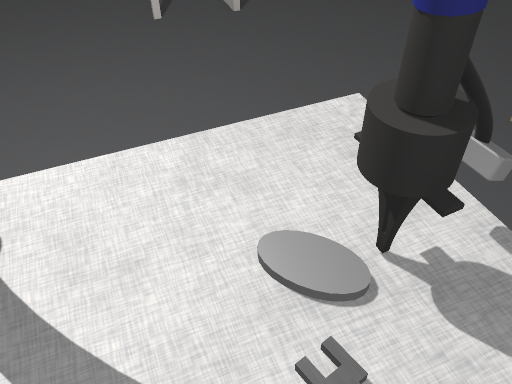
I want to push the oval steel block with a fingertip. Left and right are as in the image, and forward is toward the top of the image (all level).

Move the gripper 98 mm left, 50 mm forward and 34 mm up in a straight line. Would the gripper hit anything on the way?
No.
